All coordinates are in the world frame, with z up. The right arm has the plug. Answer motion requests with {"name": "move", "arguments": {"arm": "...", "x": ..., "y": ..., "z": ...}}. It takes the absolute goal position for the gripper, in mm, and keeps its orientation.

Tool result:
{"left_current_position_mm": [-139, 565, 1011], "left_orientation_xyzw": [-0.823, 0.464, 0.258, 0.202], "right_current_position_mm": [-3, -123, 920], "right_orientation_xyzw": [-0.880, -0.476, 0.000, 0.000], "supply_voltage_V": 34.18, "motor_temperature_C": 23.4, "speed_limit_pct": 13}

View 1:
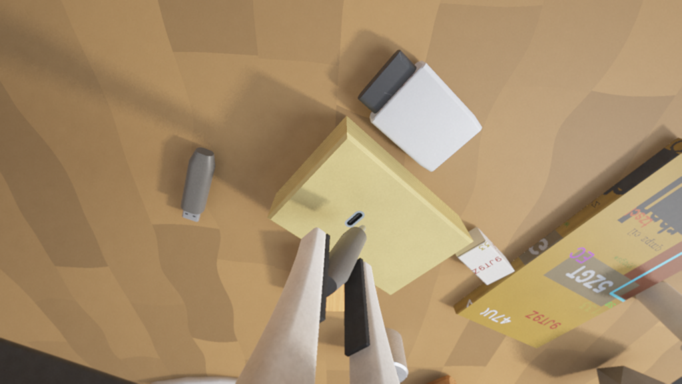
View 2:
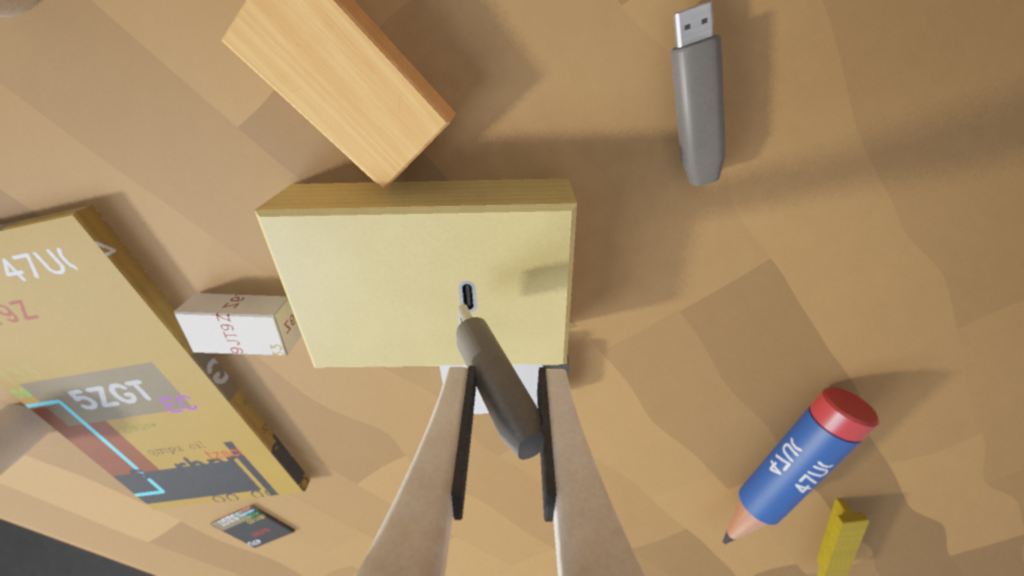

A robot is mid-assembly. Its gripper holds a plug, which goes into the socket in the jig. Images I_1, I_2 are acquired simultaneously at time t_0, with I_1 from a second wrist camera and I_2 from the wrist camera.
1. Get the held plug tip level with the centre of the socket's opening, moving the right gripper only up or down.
{"name": "move", "arguments": {"arm": "right", "x": -3, "y": -123, "z": 912}}
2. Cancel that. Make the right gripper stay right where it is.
{"name": "move", "arguments": {"arm": "right", "x": -3, "y": -123, "z": 920}}
